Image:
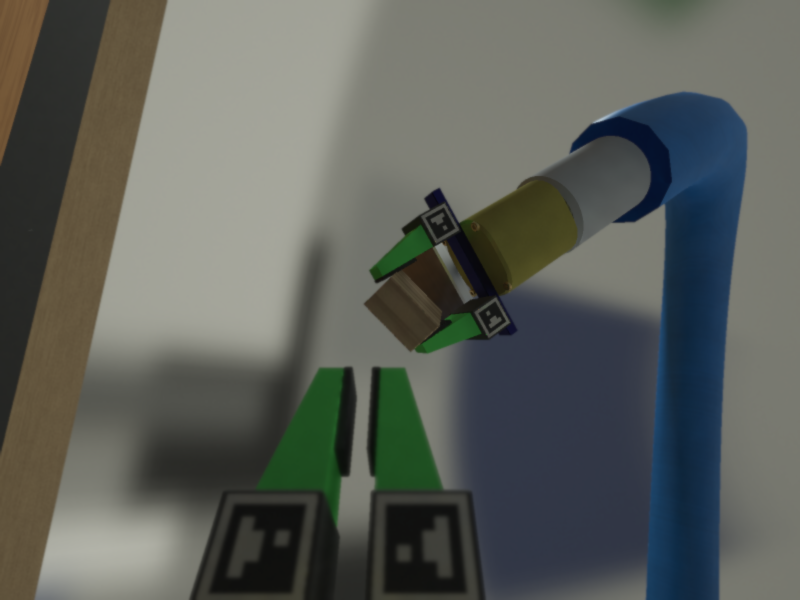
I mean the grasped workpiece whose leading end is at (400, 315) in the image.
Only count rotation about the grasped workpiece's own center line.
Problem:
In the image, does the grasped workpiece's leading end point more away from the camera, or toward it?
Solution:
toward
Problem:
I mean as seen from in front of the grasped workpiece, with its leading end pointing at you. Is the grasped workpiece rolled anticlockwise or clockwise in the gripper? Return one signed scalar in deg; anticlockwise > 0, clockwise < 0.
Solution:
15
